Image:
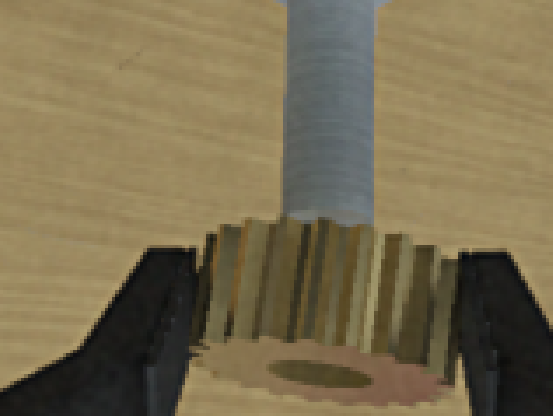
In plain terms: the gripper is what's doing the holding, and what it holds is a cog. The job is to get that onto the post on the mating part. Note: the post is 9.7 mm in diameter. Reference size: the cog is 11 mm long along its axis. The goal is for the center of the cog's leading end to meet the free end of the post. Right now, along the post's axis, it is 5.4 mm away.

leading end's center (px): (335, 262)
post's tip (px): (327, 223)
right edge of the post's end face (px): (374, 224)
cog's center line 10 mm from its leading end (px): (321, 360)
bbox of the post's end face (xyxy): [281, 207, 374, 238]
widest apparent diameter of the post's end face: 93 px
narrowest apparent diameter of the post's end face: 30 px
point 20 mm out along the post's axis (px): (324, 415)
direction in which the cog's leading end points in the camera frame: [0.13, -0.94, 0.33]
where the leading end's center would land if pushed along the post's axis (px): (336, 211)
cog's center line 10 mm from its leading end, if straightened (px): (334, 361)
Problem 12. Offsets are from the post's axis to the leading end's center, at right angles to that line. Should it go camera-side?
No.
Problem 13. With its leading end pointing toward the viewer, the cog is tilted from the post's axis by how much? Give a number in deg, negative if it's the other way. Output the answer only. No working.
0
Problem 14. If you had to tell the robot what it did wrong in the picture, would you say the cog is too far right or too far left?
I'd say it's too far right.
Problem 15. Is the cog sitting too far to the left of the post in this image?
No
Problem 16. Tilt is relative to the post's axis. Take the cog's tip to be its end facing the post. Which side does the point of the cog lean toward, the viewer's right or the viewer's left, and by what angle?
The viewer's right, 7°
